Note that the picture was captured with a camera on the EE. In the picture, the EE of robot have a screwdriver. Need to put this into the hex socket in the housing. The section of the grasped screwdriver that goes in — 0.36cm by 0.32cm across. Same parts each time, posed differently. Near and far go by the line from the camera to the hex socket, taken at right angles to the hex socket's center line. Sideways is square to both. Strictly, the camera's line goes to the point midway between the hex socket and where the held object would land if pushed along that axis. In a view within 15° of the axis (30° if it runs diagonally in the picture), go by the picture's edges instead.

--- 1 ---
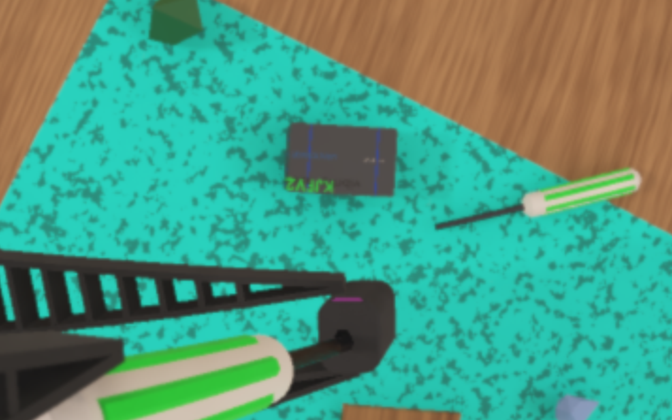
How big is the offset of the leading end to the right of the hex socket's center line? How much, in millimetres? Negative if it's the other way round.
1.0
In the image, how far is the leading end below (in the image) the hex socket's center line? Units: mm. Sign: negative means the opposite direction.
1.1
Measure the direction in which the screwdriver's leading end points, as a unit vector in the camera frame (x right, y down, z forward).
[0.42, 0.21, 0.89]

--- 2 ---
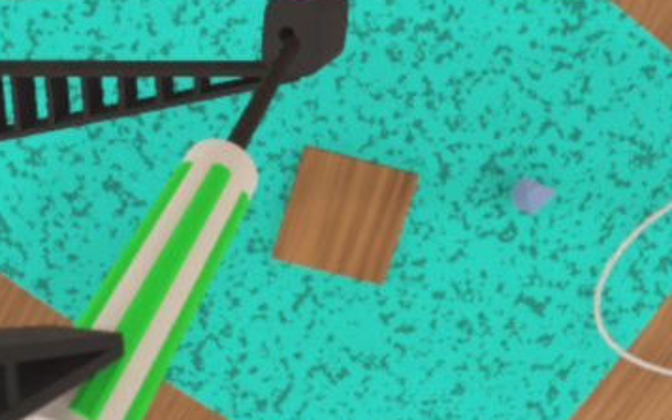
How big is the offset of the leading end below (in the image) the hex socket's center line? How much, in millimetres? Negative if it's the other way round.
2.0
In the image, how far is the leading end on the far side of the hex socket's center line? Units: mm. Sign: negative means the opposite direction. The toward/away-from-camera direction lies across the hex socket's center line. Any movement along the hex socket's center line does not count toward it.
-2.7
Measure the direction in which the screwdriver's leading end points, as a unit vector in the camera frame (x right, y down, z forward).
[0.29, -0.41, 0.86]

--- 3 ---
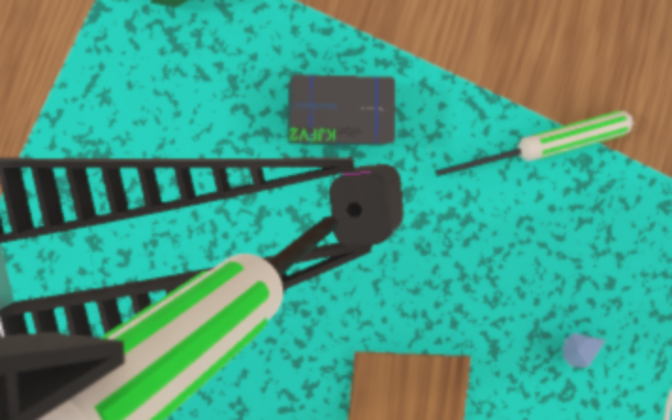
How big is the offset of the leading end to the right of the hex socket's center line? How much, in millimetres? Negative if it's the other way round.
-2.0
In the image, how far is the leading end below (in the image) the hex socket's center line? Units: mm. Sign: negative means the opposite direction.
0.5
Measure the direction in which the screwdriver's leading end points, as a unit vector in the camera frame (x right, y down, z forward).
[0.38, -0.04, 0.92]

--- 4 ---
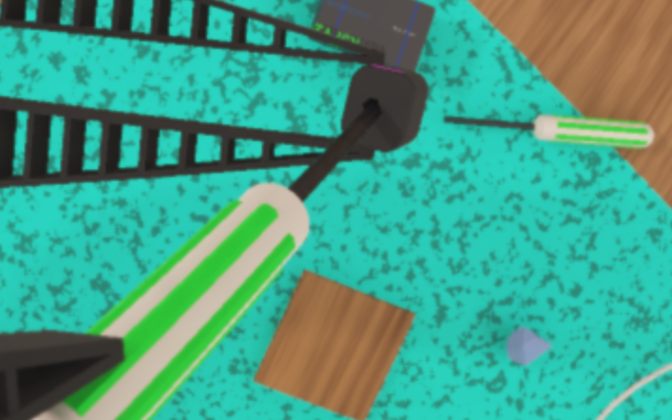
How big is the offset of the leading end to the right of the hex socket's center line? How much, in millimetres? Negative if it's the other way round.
0.7
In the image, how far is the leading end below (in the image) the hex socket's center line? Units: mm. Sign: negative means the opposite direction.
0.9
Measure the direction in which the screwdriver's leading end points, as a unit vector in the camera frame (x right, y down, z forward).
[0.46, -0.27, 0.85]

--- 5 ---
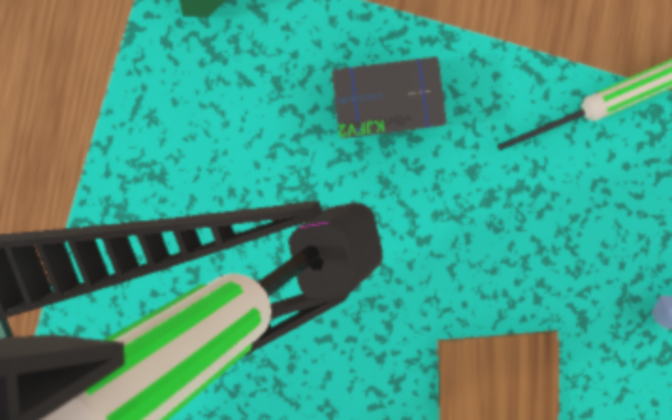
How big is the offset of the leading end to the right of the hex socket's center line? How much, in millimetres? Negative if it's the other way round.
-0.7
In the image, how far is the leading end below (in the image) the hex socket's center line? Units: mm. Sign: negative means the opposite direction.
-2.3
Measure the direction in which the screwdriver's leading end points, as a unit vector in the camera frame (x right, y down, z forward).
[0.34, 0.03, 0.94]

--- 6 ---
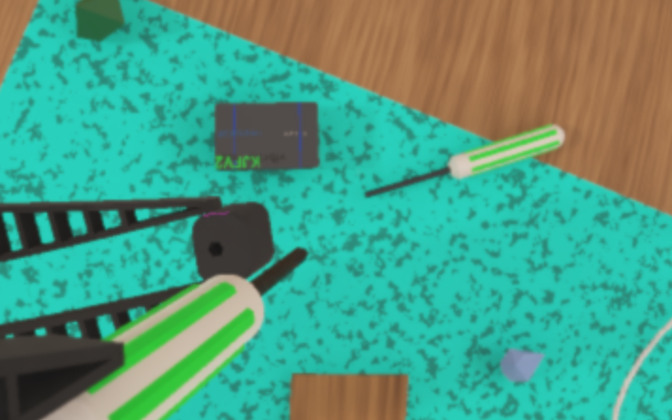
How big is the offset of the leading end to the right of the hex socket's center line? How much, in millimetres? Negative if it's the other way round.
23.2
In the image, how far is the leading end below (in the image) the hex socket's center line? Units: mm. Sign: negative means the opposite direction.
-2.1
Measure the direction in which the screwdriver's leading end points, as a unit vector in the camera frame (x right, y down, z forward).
[0.32, 0.03, 0.95]
